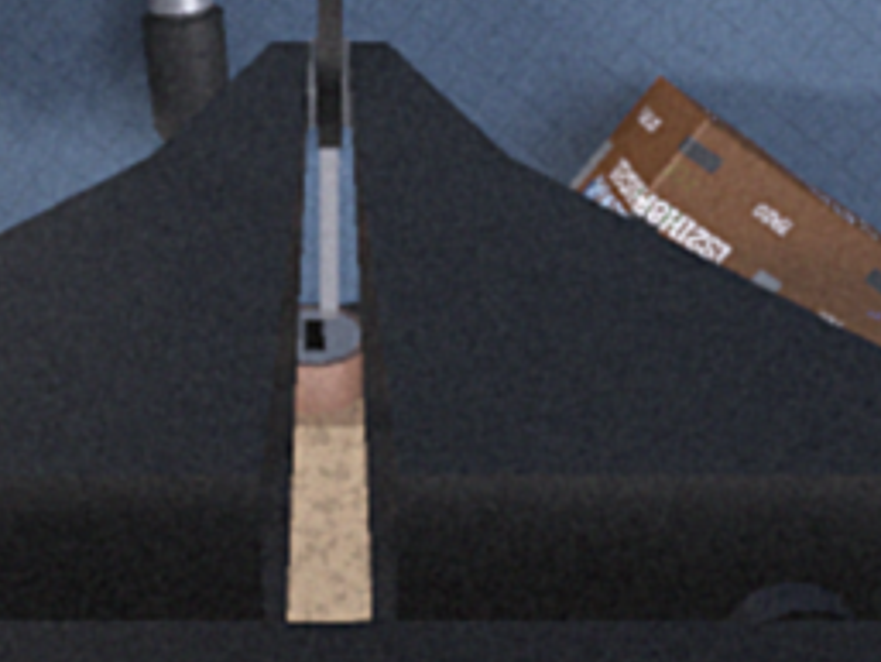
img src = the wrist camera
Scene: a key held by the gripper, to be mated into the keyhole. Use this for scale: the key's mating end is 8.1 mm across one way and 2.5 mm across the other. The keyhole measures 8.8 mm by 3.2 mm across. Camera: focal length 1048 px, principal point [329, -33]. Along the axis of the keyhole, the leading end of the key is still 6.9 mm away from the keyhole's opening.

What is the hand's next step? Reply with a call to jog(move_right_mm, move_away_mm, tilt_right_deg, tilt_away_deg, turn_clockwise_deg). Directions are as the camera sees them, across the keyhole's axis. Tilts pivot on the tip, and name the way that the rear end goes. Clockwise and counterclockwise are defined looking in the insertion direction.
jog(-2.2, 5.4, 0, 0, -2)
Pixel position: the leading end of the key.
[328, 313]
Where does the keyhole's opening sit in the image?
[314, 334]
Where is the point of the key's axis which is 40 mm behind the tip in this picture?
[329, 53]
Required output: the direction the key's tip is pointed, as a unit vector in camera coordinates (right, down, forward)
[0.00, 0.97, 0.22]
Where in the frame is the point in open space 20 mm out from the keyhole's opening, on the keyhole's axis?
[313, 214]
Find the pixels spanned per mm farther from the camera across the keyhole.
3.7
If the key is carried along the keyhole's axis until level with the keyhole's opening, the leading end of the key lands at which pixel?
[328, 355]
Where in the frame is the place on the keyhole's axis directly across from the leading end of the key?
[314, 294]
